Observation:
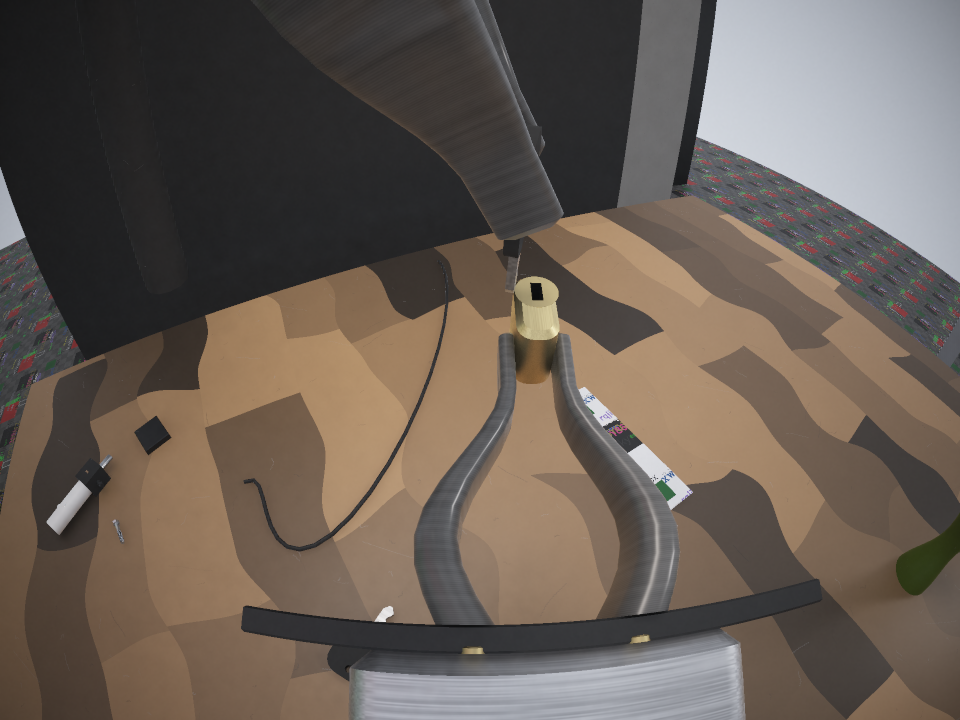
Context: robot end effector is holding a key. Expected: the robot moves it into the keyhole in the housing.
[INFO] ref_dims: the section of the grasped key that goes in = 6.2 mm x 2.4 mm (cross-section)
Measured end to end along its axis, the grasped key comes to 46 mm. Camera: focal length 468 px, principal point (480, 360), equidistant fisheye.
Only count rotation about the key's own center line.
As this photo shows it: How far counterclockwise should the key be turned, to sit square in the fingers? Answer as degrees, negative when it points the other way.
13

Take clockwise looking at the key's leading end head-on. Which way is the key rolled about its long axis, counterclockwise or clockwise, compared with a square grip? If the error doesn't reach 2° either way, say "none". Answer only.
Counterclockwise

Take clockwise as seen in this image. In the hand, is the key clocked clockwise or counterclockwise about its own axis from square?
Clockwise

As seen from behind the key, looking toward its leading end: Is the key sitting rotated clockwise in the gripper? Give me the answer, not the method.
Yes
